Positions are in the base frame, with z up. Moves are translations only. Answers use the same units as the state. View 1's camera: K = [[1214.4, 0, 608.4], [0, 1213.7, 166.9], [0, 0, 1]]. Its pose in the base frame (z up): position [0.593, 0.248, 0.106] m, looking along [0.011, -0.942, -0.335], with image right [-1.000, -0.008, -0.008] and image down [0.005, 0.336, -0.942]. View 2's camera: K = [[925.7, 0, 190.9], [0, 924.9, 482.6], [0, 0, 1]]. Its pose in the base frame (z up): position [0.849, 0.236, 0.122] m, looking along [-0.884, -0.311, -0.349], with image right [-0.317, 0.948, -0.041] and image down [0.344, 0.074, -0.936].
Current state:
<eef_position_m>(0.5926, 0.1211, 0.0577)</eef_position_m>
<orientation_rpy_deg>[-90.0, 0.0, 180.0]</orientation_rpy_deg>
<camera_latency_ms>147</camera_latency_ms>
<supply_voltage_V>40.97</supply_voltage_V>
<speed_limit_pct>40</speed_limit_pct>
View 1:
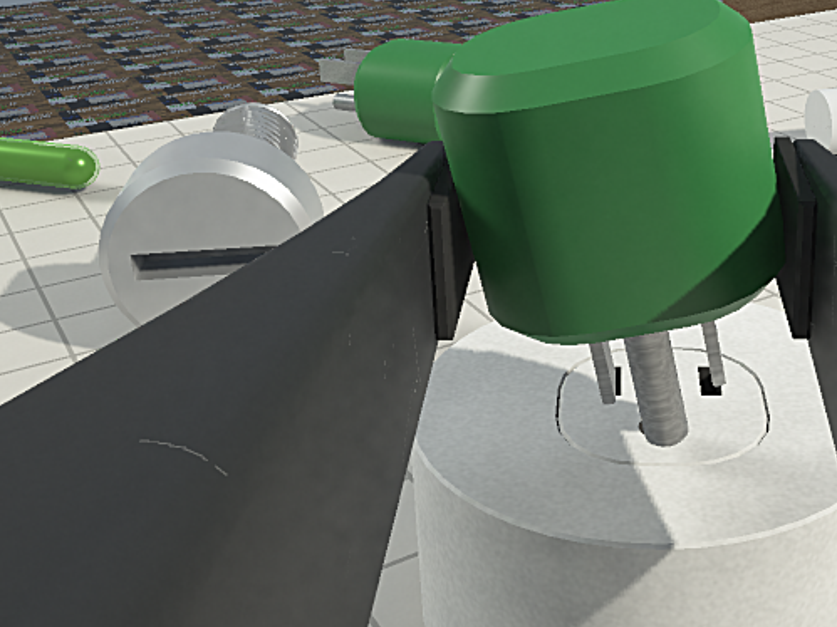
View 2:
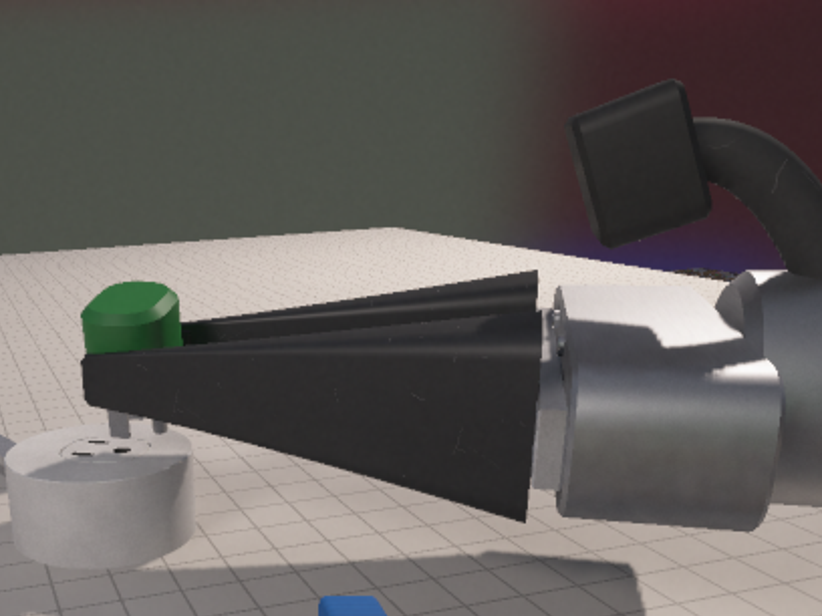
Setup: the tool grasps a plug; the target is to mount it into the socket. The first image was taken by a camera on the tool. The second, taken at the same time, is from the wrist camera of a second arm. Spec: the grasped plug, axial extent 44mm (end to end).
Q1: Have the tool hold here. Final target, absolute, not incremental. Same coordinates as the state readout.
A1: (0.5926, 0.1211, 0.0577)
